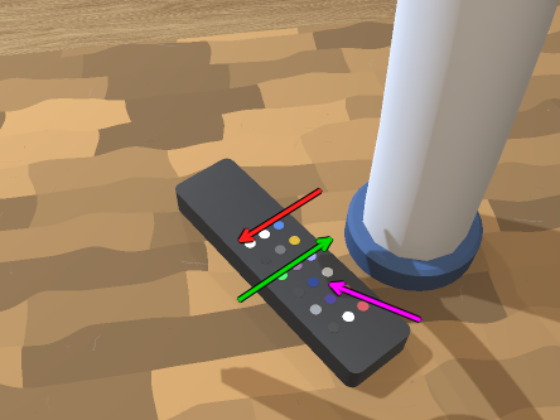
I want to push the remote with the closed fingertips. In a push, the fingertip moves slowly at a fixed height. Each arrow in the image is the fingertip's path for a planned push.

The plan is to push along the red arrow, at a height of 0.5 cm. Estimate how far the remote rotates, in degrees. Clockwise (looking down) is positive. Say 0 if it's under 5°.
-23
